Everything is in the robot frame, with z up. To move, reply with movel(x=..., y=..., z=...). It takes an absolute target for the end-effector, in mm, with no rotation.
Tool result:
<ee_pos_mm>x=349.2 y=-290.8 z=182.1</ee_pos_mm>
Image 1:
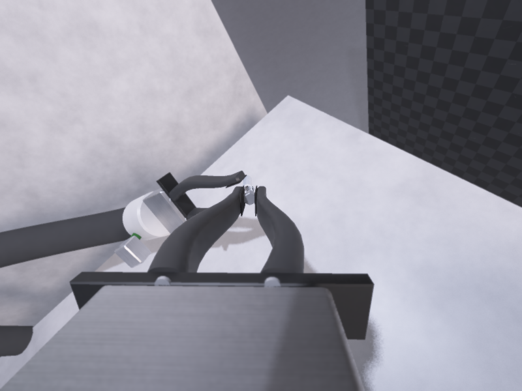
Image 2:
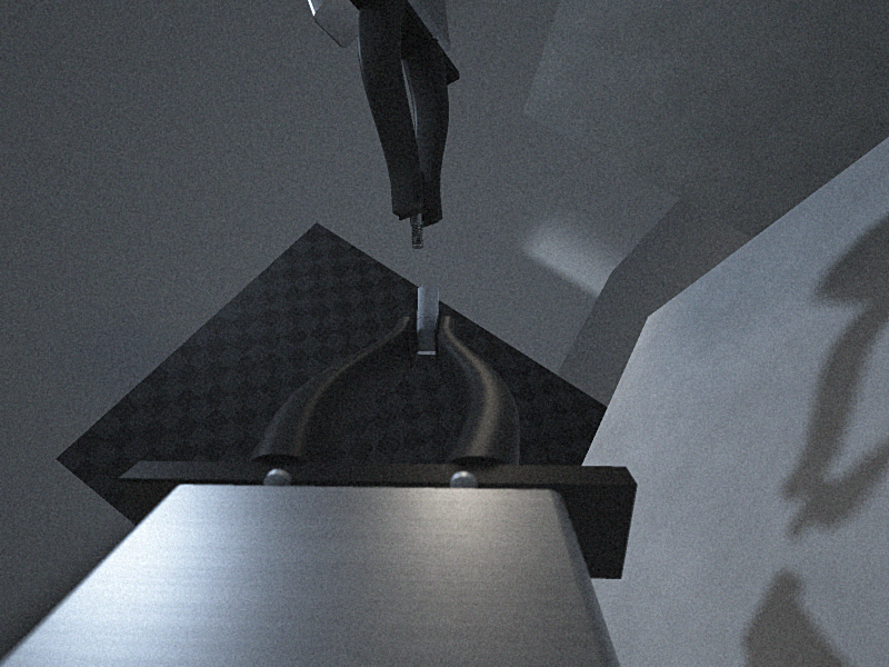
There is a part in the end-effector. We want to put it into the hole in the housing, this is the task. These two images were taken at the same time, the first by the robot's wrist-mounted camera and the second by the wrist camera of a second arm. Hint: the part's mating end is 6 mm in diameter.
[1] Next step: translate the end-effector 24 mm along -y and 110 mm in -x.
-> movel(x=239.2, y=-314.8, z=182.1)
